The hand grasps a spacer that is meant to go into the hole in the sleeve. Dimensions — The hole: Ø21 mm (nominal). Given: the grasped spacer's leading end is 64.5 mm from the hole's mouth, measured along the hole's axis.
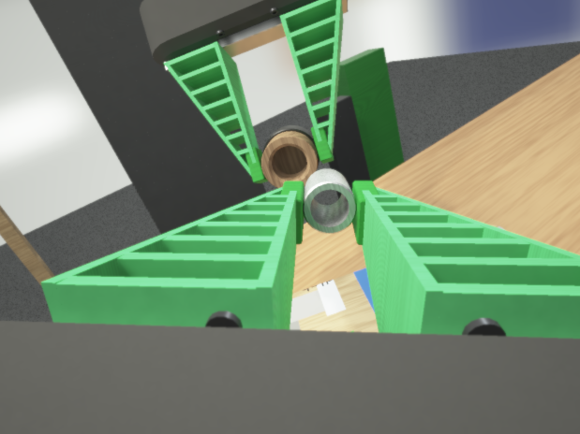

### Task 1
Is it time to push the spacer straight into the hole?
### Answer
No. Tilt the spacer's tail end 8 degrees toward the bottom of the picture, pivoting on its tip. Shift the spacer 19.7 mm to the left and 6.1 mm toward the bottom of the picture. Then slide it straight in.
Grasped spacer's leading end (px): (326, 190)
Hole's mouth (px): (289, 164)
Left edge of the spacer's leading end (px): (304, 189)
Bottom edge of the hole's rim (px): (289, 181)
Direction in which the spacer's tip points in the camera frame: [0.08, -0.24, 0.97]
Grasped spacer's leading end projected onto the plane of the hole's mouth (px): (323, 154)
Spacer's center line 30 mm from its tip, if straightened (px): (328, 218)
